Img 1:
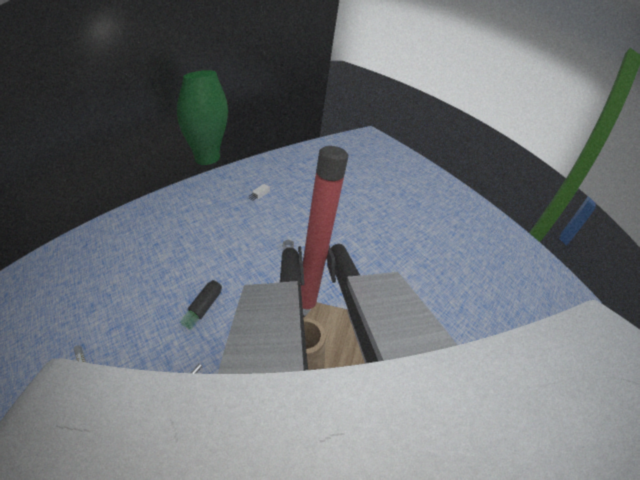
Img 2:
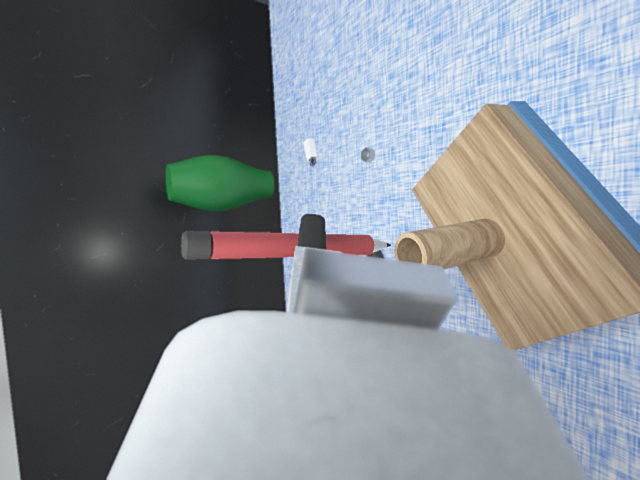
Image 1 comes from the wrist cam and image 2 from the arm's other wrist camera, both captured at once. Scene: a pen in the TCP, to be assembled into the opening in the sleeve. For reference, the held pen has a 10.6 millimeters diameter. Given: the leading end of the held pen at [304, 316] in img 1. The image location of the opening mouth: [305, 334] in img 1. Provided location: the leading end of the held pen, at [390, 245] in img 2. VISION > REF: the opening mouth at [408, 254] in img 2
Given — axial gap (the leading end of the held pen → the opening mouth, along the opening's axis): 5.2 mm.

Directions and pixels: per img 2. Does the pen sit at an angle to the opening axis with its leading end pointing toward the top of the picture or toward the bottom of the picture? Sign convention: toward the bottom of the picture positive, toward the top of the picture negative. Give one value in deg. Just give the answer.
8
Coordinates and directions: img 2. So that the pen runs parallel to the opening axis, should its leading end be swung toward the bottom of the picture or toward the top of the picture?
Up
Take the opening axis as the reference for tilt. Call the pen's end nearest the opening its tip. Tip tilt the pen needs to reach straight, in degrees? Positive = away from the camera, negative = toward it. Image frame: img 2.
-4°
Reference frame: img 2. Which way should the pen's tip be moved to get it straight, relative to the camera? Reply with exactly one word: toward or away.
toward
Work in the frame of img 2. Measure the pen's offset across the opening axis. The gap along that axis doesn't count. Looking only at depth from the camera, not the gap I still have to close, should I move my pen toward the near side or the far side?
Toward the near side.
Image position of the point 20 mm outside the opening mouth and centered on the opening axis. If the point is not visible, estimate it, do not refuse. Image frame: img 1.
[303, 318]
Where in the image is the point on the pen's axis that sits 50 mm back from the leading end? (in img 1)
[315, 256]
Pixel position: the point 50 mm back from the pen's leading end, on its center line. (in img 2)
[307, 245]
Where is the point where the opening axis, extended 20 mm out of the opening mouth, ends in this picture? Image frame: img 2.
[378, 261]
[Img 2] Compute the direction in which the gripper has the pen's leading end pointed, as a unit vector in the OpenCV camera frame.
[0.87, 0.01, 0.50]
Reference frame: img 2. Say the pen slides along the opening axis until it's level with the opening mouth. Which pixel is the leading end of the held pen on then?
[397, 243]
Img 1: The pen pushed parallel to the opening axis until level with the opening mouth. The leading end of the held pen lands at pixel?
[304, 320]
